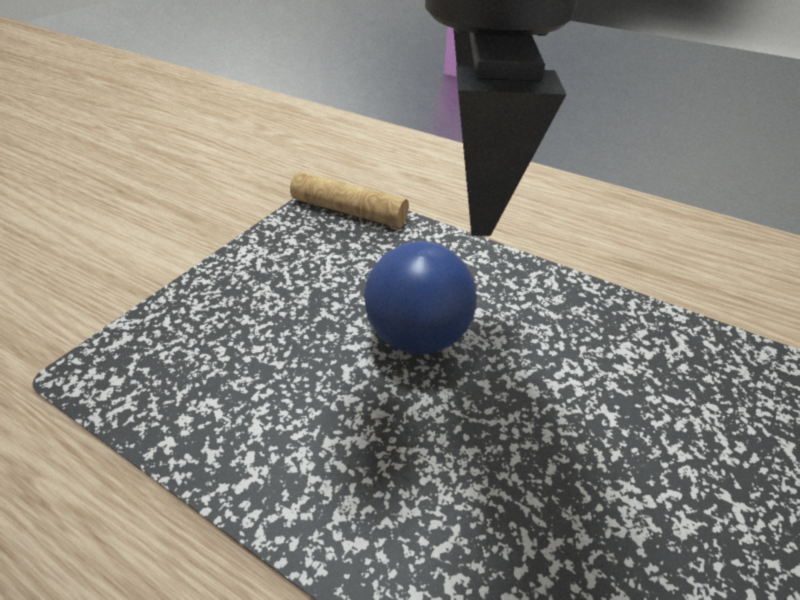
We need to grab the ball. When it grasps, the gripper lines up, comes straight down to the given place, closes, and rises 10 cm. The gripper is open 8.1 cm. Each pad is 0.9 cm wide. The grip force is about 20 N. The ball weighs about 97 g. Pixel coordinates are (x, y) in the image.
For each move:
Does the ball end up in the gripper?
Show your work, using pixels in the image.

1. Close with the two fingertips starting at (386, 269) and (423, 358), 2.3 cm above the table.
Way in: clear.
The fingers overlap it by 4.4 cm from their tips.
Width at the pads: 6.5 cm
Once gripped, the pads press on it about 10° from head-on.
Weight: about 97 g
Center of mass: (420, 298), 1.0 cm horizontally from the middle of where it's gripped
The pads can hold that.
Answer: Yes
